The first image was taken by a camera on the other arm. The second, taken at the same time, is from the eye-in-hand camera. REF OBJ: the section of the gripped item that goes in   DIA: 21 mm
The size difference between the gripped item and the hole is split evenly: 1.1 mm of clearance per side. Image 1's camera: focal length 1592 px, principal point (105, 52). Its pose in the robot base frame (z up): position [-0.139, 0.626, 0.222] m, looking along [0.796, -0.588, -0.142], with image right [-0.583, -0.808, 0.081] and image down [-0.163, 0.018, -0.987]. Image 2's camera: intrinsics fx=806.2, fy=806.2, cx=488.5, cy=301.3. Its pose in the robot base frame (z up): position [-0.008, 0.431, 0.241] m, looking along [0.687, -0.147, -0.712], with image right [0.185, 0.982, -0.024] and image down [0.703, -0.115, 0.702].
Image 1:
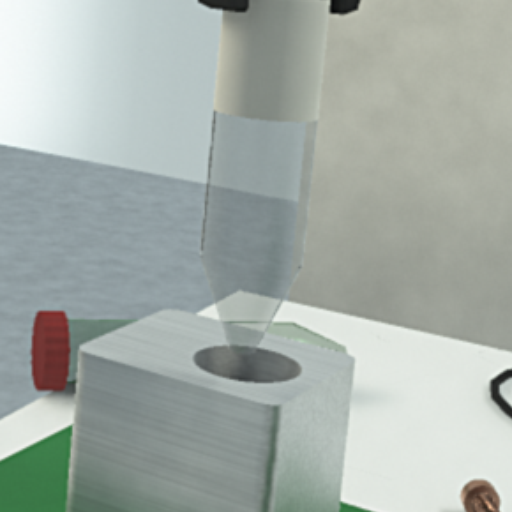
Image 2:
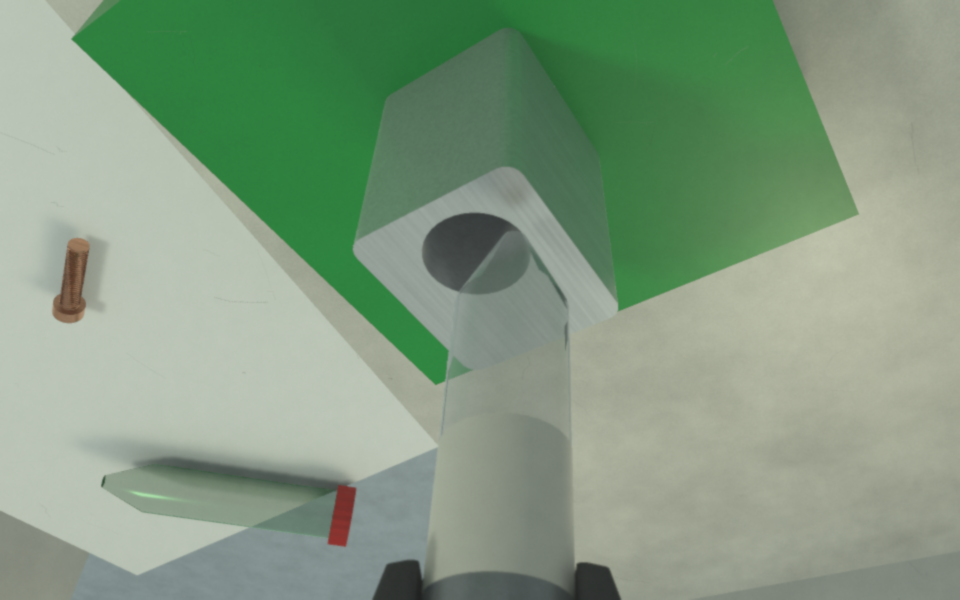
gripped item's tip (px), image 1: (242, 350)
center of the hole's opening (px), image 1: (247, 363)
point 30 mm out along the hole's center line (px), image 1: (260, 226)
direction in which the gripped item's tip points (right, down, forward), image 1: [-0.09, 0.99, 0.09]
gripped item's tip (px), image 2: (514, 240)
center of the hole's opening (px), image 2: (476, 255)
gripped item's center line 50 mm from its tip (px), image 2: (504, 458)
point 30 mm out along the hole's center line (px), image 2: (470, 361)
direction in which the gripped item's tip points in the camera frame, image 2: [0.05, -0.73, 0.68]
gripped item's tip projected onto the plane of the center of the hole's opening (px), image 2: (514, 218)
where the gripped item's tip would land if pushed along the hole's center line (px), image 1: (238, 383)
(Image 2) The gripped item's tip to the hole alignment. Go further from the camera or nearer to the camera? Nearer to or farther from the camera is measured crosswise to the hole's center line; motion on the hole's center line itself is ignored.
further
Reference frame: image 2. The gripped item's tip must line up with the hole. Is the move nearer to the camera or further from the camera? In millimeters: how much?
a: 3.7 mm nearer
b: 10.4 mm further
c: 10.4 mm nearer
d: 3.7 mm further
b
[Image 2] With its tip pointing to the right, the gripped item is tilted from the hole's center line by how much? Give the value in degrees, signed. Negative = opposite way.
1.6
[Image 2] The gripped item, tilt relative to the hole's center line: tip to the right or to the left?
right
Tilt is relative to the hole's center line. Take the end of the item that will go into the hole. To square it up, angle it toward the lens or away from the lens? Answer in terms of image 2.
Away from the lens
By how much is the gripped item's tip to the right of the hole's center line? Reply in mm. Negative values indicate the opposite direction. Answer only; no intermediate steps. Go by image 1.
-1.4
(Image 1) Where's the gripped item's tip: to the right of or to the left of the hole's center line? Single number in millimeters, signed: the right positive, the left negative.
-1.4
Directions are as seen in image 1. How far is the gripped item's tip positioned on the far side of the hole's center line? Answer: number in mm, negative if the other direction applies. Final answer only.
-13.0
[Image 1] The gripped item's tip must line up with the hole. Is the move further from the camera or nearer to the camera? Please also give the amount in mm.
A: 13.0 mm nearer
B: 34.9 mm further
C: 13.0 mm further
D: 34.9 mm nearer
C
